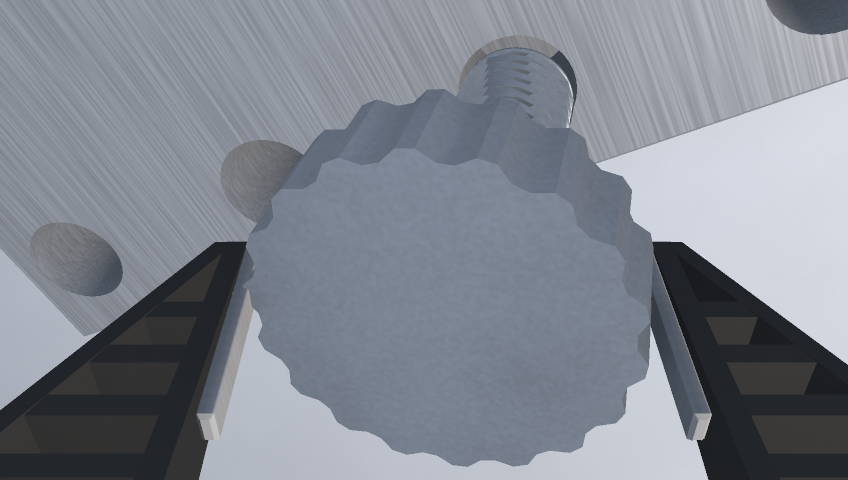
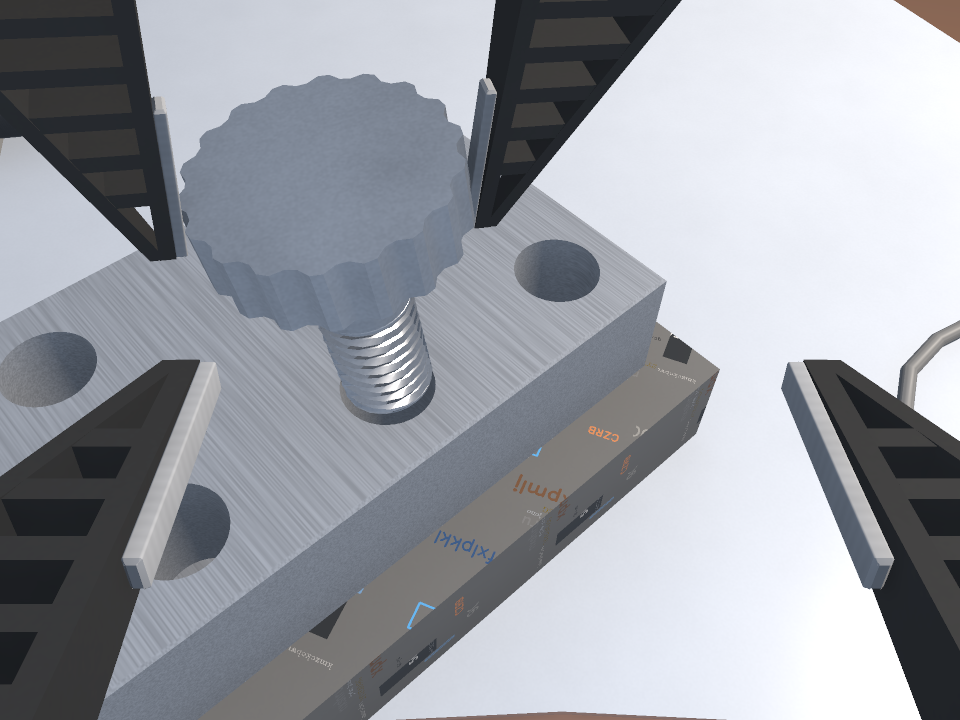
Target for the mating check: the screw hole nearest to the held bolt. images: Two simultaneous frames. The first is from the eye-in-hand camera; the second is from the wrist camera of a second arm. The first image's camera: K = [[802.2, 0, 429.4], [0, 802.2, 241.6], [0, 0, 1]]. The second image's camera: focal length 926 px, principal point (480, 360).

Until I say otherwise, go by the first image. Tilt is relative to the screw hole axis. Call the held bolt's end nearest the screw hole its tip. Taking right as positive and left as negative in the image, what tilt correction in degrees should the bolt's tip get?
-8°
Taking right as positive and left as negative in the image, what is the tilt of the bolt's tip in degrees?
8°
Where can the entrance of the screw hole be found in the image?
(517, 91)
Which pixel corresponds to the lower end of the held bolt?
(518, 98)
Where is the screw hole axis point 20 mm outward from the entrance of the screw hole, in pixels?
(513, 149)
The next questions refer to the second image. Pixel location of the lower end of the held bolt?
(388, 377)
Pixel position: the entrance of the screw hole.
(387, 385)
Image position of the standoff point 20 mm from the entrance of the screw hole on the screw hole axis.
(382, 325)
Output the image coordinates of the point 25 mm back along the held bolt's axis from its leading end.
(364, 304)
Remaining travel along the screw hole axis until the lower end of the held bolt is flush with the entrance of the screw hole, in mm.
3 mm
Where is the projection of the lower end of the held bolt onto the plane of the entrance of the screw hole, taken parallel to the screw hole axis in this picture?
(388, 384)
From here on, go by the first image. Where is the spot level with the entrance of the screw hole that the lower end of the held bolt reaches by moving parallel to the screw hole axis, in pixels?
(518, 91)
